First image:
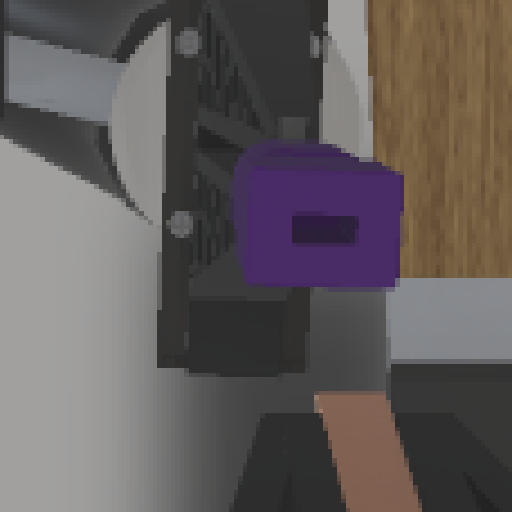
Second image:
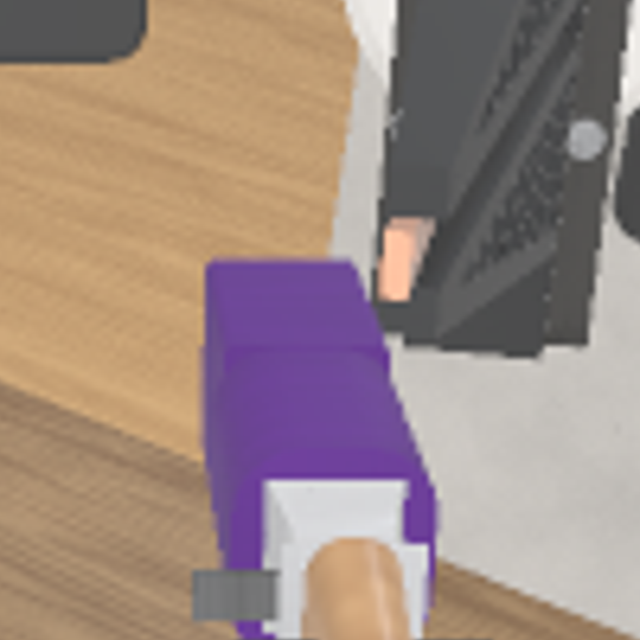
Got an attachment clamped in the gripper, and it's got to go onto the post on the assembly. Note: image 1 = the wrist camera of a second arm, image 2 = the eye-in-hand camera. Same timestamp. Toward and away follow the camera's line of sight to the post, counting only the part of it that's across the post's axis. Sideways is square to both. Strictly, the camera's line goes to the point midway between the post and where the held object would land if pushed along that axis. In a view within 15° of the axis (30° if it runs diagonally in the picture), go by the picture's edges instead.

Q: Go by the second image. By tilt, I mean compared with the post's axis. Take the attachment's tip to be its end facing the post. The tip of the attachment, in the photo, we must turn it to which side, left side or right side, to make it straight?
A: right
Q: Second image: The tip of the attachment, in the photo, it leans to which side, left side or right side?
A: left
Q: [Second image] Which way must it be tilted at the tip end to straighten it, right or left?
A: right
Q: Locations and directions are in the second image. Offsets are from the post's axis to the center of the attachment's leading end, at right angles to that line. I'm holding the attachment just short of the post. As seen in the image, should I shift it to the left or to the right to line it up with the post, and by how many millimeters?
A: To the right, 5.6 mm
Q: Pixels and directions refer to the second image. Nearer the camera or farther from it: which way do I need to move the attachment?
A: Nearer the camera.
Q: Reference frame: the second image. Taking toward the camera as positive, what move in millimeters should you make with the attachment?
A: 2.1 mm
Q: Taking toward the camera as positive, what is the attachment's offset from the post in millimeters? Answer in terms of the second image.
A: -2.1 mm
